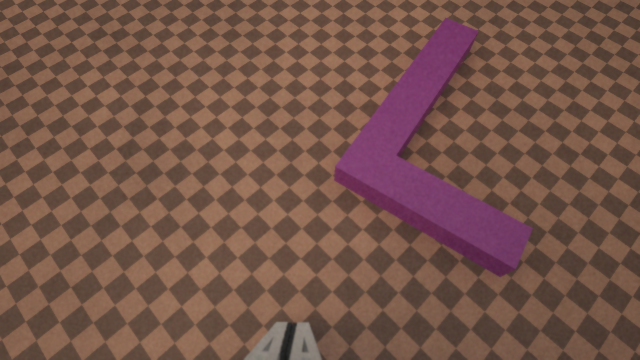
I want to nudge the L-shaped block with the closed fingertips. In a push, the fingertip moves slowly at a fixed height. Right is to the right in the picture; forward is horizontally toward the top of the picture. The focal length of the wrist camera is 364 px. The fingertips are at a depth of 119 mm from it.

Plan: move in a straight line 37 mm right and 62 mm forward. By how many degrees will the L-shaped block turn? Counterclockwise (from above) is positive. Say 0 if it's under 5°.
0

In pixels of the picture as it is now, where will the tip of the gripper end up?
(389, 169)

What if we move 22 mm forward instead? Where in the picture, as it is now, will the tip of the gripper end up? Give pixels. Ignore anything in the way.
(294, 268)

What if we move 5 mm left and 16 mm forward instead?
(279, 283)

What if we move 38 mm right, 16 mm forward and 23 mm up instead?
(420, 269)
